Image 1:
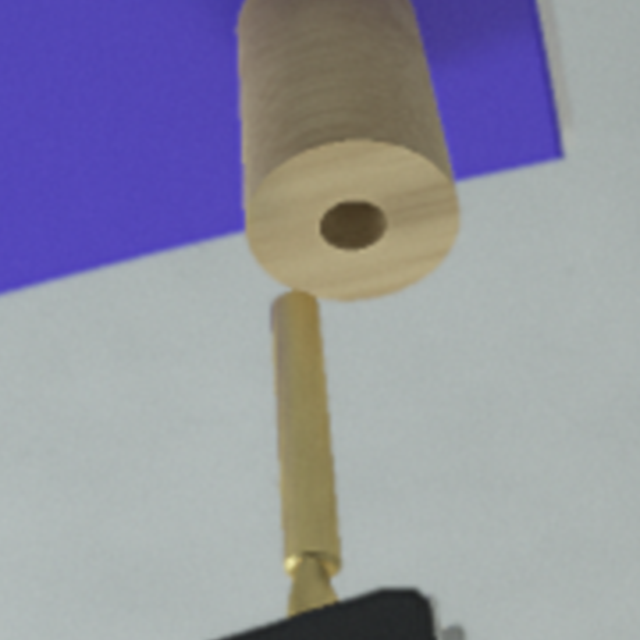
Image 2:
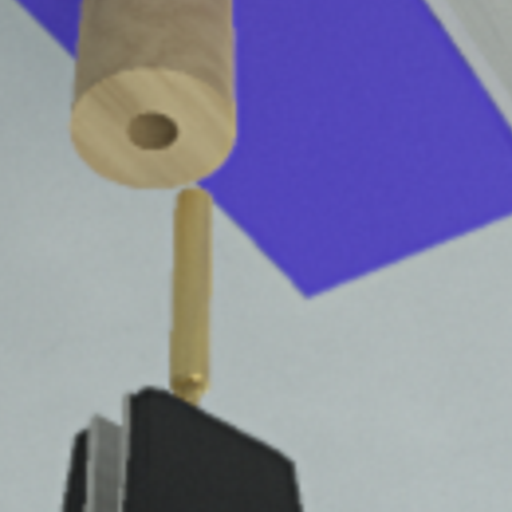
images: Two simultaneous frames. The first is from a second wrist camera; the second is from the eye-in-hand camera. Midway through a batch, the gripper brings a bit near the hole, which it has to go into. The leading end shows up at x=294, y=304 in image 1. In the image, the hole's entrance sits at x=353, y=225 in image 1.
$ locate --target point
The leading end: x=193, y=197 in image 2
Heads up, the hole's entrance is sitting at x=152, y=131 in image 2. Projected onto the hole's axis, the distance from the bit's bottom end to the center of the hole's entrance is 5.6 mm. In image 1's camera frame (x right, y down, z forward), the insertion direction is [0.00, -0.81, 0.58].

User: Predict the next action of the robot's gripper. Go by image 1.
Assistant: Move the bit 5 mm right and 2 mm towards the camera. Then push it straight in.
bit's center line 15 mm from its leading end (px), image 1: x=306, y=465
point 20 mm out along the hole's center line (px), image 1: x=378, y=433
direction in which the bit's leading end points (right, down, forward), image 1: [-0.01, -0.81, 0.59]
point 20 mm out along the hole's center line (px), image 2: x=147, y=284
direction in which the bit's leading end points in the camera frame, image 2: [0.02, -0.84, 0.54]
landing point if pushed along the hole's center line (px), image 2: x=193, y=158
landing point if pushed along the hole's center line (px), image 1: x=290, y=253
